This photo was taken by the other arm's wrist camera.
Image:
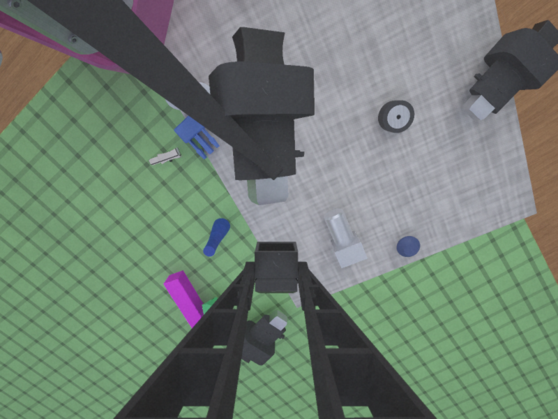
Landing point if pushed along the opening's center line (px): (268, 245)

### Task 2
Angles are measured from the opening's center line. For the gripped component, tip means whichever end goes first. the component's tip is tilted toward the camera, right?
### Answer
no

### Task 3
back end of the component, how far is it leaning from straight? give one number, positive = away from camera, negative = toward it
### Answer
-2°
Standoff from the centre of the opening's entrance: 24 mm

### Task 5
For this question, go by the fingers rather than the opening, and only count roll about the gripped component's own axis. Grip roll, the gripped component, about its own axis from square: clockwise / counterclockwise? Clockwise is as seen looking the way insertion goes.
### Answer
Counterclockwise
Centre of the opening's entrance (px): (276, 246)
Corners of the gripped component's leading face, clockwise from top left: (251, 202), (276, 198), (285, 201), (259, 205)
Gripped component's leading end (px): (268, 201)
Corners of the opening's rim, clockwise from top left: (259, 242), (293, 242), (294, 250), (258, 250)
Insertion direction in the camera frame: [-0.01, 0.98, 0.19]

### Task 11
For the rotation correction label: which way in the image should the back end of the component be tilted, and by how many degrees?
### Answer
Right, 3°

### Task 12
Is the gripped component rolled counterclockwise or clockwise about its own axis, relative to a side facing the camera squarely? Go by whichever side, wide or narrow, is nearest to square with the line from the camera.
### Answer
Counterclockwise
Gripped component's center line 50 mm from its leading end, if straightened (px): (268, 103)

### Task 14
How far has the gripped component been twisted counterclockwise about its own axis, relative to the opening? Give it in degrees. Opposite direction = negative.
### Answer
26
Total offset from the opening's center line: 5 mm
